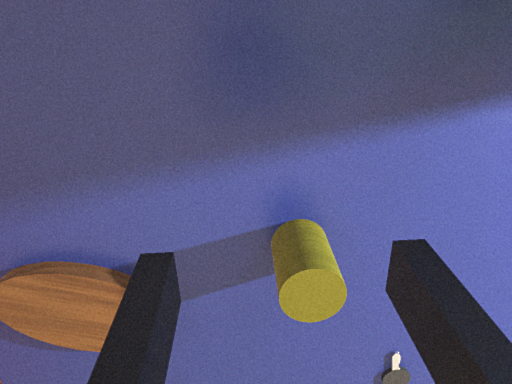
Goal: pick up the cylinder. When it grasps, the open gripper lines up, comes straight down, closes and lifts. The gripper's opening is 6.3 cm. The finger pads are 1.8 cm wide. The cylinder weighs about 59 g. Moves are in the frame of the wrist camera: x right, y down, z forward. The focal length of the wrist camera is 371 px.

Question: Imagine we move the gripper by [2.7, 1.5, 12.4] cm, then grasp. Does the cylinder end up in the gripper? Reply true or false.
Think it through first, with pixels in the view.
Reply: Open fingertips: [261, 256] and [360, 250]
Their height above the table: 2.4 cm
Way in: clear.
The fingers overlap it by 3.1 cm from their tips.
Width at the pads: 3.8 cm
Once gripped, the pads press on it head-on.
Weight: about 59 g
Center of mass: [305, 267], 0.8 cm horizontally from the middle of where it's gripped
The pads can hold that.
Answer: true
